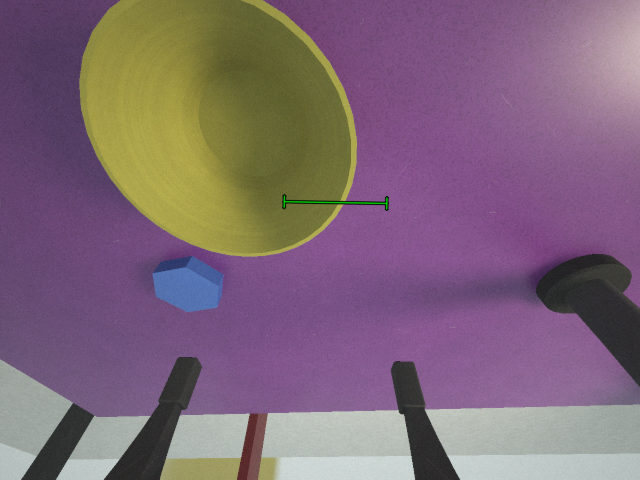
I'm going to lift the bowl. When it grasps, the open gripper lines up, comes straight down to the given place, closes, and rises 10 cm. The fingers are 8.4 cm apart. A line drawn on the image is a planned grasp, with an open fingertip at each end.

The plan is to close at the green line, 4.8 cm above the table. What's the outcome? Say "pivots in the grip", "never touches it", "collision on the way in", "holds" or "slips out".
pivots in the grip

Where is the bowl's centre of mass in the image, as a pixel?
[242, 139]
